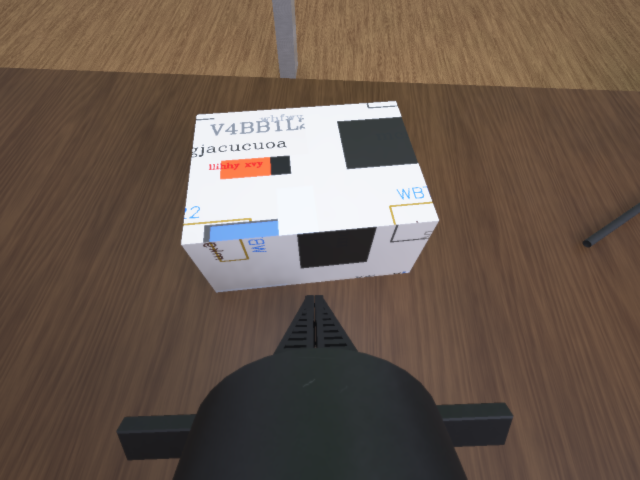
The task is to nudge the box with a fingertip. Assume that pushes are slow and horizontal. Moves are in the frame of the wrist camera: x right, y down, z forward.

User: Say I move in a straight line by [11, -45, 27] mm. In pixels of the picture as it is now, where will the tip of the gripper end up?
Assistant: [333, 225]

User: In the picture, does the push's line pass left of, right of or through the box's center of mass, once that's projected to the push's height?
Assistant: Right of it

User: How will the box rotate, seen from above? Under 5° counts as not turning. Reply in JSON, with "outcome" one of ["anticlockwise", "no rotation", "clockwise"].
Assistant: {"outcome": "anticlockwise"}

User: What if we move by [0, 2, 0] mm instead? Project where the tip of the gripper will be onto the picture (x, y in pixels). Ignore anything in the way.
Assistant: [314, 312]

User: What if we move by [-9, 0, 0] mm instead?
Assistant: [297, 308]
